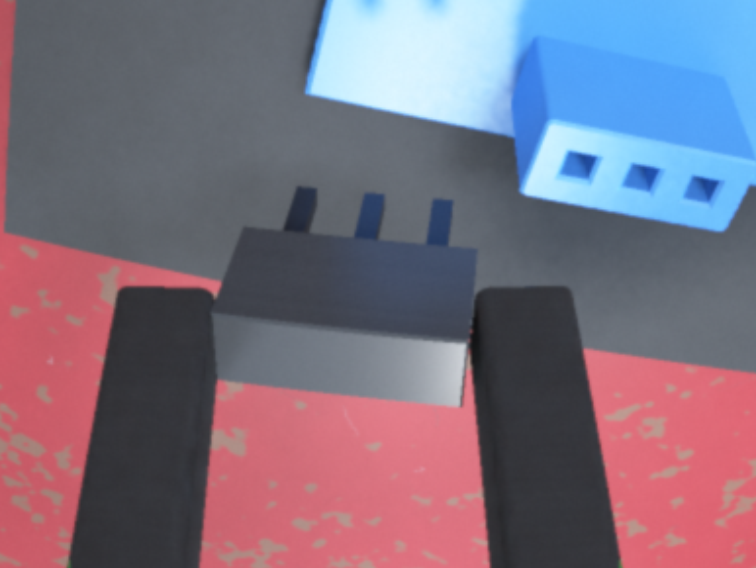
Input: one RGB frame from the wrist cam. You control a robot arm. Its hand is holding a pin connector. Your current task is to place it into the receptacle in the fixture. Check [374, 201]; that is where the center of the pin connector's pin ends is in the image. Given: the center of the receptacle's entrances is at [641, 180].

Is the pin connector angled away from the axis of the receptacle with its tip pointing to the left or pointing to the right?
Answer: Right

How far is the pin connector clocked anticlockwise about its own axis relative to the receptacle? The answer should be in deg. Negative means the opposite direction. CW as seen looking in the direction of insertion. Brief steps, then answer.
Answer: Across its tip, its midline runs from [297, 194] to [452, 208]
Matched to the receptacle, that would run from [298, 181] to [449, 221]
So it's rolled about 12° anticlockwise
Answer: 12

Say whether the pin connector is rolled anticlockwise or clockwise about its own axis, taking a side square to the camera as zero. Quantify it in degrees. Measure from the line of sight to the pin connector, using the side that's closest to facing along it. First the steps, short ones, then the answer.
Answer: Across its tip, its midline runs from [297, 194] to [452, 208]
Square to the camera, that would run from [298, 184] to [450, 218]
So it's rolled about 9° anticlockwise
Answer: 9 degrees anticlockwise

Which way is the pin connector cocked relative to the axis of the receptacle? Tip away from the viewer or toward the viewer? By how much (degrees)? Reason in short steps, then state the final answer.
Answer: If it were straight, the pin connector would be seen about 40° from end-on
It's seen about 35° from end-on
Its tail end leans 40 - 35 = 5° toward the viewer, so its tip points away from the viewer
Answer: 5 degrees away
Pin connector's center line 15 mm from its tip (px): [356, 279]
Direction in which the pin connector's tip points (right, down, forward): [0.15, -0.43, 0.89]
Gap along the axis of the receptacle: 2.0 mm
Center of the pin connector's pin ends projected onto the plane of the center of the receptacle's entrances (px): [375, 191]
